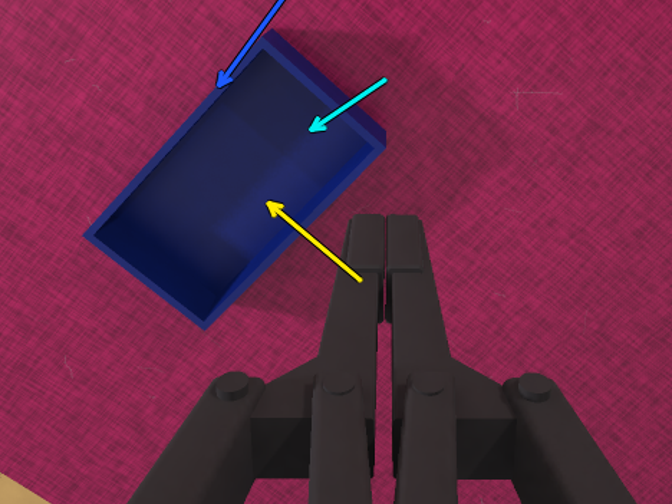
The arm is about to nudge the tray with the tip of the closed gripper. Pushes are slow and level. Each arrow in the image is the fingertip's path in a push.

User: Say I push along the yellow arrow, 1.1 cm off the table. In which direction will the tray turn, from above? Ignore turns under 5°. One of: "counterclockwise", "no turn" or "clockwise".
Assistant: no turn
